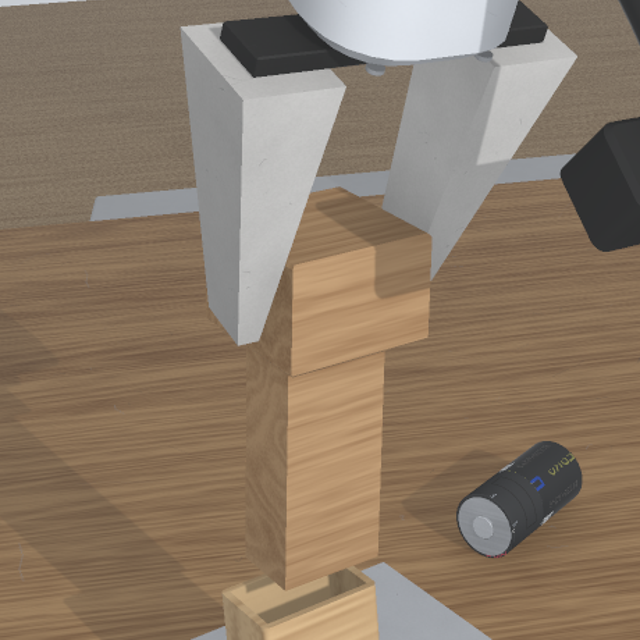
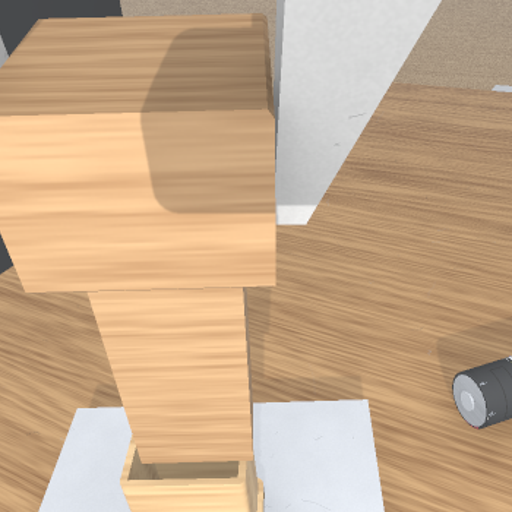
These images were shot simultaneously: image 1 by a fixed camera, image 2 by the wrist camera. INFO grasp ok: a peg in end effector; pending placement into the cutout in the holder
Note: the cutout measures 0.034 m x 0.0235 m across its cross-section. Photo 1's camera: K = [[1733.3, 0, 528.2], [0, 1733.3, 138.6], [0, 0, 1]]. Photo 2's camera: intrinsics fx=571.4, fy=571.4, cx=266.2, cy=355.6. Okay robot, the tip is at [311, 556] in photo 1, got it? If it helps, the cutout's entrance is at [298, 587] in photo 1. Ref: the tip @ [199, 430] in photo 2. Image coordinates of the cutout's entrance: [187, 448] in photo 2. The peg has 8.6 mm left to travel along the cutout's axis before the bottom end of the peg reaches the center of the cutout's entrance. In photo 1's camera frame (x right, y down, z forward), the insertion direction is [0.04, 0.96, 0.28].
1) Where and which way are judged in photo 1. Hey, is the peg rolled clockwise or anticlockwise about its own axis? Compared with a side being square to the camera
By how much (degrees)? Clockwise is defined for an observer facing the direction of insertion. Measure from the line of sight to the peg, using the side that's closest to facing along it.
anticlockwise, 34°

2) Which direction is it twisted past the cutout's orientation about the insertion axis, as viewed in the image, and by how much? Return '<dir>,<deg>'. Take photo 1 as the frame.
counterclockwise,3

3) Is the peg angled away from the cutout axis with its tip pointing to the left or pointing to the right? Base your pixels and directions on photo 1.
left

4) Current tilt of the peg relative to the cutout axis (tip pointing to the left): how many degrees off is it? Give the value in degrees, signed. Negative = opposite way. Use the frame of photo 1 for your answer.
5

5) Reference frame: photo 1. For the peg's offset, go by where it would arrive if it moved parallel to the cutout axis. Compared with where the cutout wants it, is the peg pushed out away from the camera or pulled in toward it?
Pushed out

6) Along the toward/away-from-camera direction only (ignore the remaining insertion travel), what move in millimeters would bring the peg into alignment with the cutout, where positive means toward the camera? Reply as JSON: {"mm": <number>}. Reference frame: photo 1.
{"mm": 2}

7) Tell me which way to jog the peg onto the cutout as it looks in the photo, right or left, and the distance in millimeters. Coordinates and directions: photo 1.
Left, 5 millimeters

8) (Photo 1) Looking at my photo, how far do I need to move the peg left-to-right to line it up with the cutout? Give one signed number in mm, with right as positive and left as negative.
-5 mm

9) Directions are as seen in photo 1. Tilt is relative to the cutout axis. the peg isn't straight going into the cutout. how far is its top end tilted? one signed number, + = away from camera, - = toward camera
-3°

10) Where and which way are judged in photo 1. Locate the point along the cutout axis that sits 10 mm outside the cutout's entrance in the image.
[295, 558]

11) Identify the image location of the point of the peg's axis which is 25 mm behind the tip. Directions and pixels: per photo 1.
[313, 483]

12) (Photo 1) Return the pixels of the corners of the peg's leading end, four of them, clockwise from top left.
[245, 556], [336, 524], [377, 556], [285, 591]

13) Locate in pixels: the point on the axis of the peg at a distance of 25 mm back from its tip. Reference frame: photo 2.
[190, 377]

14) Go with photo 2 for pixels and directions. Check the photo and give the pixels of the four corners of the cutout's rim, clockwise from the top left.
[141, 422], [242, 419], [237, 477], [127, 480]

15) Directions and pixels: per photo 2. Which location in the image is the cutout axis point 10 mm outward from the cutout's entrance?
[182, 427]

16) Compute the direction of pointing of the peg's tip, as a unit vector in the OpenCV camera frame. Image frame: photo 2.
[0.02, 0.69, 0.73]

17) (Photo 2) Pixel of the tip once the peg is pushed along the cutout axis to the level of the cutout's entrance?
[203, 448]

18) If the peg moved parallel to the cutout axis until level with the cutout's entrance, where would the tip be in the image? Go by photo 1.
[314, 581]
